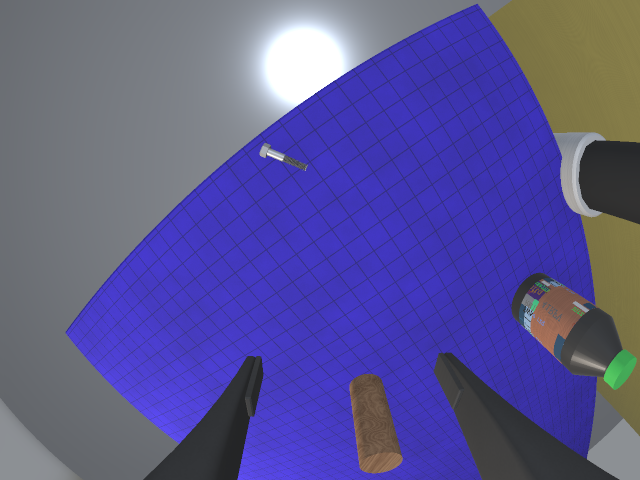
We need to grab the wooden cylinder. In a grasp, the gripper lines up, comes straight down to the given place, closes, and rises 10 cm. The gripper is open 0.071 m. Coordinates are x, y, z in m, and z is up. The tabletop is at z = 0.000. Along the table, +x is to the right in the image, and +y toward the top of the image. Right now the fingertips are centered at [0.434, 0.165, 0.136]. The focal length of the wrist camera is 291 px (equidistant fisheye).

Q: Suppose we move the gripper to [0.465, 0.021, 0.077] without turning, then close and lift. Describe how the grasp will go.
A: It's held firmly, and lifts cleanly.

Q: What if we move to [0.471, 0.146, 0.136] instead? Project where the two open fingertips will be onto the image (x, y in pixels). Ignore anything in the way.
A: [352, 397] and [493, 381]

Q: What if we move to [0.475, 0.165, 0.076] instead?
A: [350, 298] and [461, 295]

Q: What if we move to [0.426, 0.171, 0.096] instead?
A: [258, 305] and [396, 306]

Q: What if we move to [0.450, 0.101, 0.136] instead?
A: [307, 452] and [436, 442]
